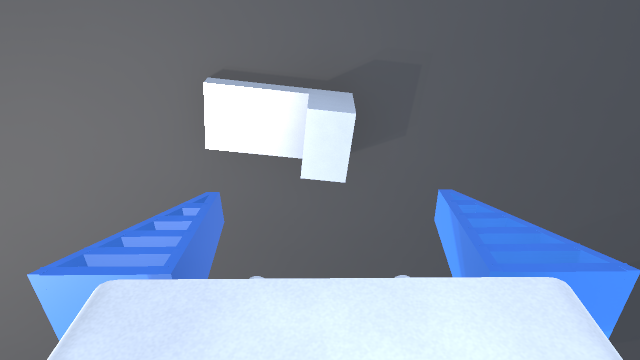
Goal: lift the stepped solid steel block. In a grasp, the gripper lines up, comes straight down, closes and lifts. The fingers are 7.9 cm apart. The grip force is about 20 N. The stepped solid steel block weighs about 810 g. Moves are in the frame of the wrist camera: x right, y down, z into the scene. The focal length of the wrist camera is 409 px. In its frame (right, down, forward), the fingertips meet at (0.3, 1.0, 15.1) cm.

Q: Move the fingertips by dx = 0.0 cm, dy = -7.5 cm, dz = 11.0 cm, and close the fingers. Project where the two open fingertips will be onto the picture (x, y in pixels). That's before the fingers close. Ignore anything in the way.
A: (263, 79) and (387, 77)

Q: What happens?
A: The fingers miss it, and close on air.

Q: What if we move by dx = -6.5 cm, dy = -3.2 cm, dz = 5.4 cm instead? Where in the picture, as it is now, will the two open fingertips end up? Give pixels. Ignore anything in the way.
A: (117, 137) and (274, 135)

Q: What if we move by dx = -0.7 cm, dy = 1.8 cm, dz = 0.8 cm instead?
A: (210, 252) and (413, 250)
